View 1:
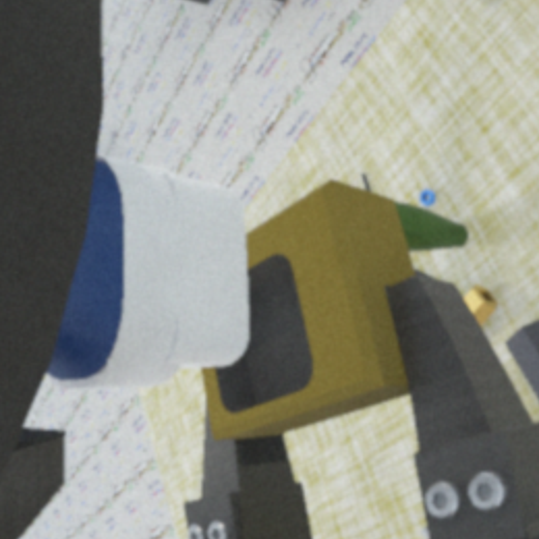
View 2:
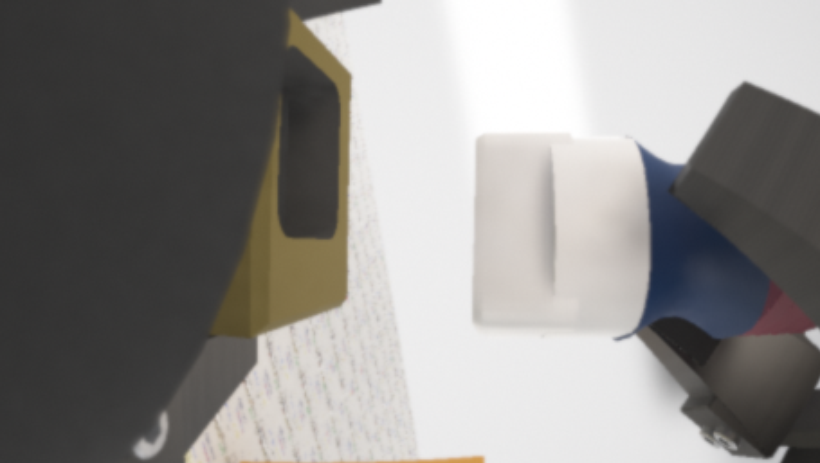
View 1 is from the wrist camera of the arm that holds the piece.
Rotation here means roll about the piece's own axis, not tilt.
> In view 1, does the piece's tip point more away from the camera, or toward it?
Away

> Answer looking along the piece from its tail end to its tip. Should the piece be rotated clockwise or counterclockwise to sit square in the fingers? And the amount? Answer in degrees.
Clockwise, 4 degrees
